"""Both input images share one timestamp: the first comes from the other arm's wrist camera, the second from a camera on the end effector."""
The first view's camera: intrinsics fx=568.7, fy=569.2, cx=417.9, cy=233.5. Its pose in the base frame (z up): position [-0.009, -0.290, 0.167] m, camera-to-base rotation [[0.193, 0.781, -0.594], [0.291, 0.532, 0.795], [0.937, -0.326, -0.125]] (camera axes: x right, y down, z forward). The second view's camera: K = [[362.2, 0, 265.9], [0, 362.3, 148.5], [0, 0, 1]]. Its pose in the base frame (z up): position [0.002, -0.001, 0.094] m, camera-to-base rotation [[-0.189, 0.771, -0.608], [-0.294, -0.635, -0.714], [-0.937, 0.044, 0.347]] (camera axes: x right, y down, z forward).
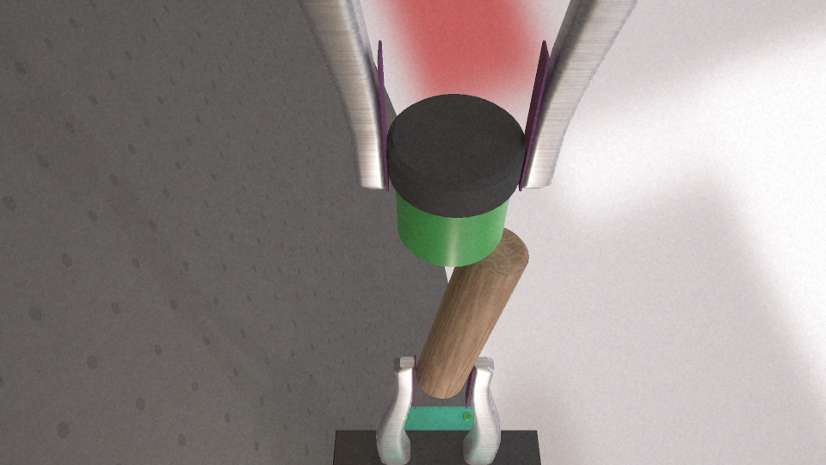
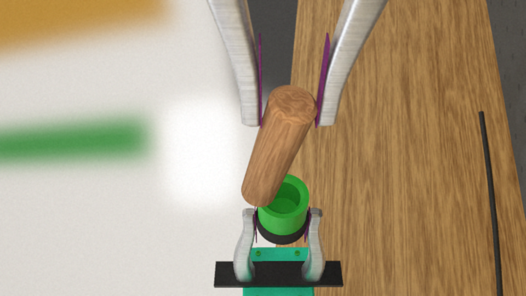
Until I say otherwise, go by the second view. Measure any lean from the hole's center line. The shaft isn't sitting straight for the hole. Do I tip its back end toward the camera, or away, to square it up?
Away

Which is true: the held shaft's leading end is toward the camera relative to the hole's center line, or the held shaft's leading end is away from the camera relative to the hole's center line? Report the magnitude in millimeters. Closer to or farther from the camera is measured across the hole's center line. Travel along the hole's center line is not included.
2.7 mm toward

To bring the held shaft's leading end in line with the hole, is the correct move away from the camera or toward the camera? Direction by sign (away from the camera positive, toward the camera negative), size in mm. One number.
+2.7

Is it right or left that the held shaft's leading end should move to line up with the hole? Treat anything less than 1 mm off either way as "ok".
Right

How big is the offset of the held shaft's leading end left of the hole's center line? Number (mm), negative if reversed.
+14.0

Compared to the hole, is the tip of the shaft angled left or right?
Left.
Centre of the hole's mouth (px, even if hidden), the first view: (450, 222)
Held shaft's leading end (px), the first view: (499, 244)
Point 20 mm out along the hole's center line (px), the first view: (447, 263)
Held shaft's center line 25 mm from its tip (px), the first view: (475, 296)
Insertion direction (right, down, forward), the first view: [0.00, -0.61, -0.80]
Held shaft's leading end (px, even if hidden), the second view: (257, 192)
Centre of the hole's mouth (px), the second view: (283, 195)
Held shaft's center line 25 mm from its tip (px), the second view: (266, 170)
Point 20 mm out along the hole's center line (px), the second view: (284, 174)
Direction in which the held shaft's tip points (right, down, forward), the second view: [-0.19, 0.53, 0.83]
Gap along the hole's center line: 6.9 mm
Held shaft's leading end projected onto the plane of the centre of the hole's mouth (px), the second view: (258, 198)
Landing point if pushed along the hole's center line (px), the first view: (502, 229)

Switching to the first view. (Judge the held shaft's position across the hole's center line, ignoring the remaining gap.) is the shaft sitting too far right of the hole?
yes

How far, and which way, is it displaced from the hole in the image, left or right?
14.3 mm right
